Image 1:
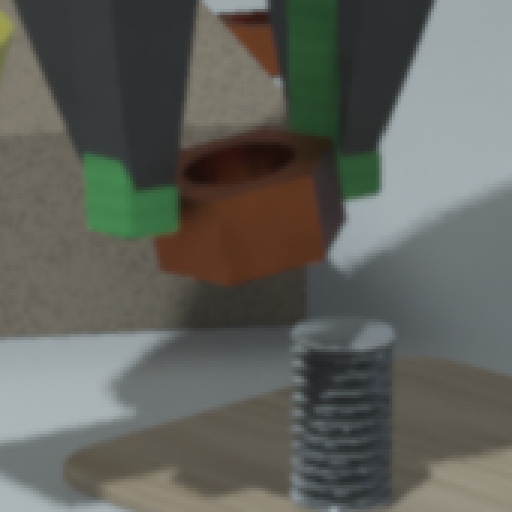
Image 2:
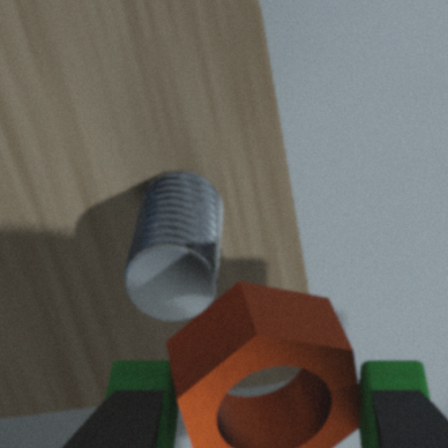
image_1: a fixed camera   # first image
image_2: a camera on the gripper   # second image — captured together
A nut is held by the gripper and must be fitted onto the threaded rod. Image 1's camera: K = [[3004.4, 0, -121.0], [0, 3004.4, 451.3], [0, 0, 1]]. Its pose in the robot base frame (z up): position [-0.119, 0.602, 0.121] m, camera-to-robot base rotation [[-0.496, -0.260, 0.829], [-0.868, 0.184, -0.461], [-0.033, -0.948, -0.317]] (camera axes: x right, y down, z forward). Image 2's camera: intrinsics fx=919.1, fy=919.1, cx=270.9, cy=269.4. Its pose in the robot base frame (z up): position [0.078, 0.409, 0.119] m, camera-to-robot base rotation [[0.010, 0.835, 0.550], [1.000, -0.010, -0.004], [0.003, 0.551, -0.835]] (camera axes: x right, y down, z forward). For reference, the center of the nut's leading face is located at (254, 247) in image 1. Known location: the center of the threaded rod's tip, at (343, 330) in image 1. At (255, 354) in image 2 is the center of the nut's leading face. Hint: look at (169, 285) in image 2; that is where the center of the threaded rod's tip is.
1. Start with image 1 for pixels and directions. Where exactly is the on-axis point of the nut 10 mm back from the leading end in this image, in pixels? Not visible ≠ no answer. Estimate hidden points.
(238, 164)
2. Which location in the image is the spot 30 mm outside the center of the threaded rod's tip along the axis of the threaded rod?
(347, 71)
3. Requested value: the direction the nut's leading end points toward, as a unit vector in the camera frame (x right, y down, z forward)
[0.22, 0.89, 0.40]
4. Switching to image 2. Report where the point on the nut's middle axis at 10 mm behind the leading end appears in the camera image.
(274, 411)
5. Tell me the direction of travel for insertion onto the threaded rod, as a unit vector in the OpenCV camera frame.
[0.00, -0.55, 0.83]
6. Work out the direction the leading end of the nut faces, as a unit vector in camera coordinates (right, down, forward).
[-0.22, -0.54, 0.81]
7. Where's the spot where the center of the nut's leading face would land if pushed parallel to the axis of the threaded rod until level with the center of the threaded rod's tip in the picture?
(256, 300)
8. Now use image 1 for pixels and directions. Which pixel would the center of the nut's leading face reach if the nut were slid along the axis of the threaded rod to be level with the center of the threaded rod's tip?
(253, 341)
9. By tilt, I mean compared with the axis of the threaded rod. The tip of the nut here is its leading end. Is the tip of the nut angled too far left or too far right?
Too far right
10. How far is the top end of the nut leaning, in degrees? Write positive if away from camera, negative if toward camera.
-7.3°
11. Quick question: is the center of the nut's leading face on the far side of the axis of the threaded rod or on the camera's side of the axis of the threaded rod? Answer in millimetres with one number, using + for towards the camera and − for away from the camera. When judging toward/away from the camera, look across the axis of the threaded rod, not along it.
5
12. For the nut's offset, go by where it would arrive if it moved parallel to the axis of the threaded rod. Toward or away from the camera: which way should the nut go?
Away from the camera
